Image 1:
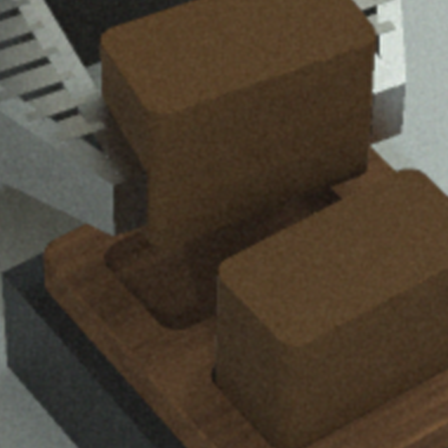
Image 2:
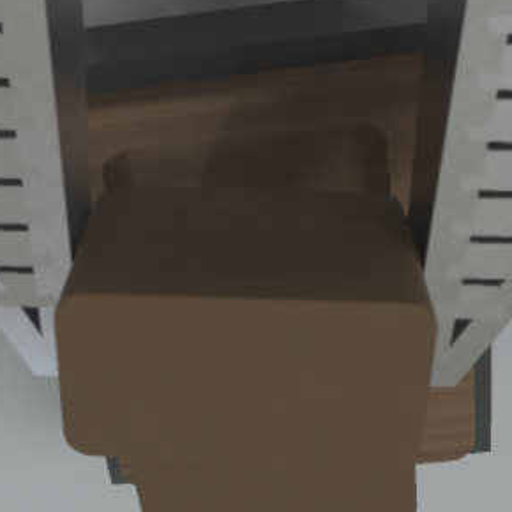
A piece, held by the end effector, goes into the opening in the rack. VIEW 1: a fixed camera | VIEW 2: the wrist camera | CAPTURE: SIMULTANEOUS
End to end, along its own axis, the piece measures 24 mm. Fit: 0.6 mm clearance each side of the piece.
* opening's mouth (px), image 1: [235, 242]
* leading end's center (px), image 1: [236, 169]
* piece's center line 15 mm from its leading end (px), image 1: [238, 86]
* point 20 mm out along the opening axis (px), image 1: [238, 136]
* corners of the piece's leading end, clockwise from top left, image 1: [97, 167], [314, 91], [375, 171], [154, 252]
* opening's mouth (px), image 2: [249, 210]
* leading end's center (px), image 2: [247, 262]
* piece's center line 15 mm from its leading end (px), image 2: [245, 333]
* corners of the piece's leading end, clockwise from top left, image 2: [93, 184], [406, 192], [390, 335], [101, 326]
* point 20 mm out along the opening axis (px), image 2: [247, 290]
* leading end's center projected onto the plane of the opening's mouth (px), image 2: [249, 209]
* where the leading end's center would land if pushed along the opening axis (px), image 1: [234, 242]
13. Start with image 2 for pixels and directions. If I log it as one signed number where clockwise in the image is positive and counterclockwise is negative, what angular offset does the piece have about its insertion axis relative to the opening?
8°
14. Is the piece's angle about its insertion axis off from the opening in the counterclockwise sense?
No.
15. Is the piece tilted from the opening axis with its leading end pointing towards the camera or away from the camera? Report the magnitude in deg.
0°
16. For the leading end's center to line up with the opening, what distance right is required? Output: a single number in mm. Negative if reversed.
0
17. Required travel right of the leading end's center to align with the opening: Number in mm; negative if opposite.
0
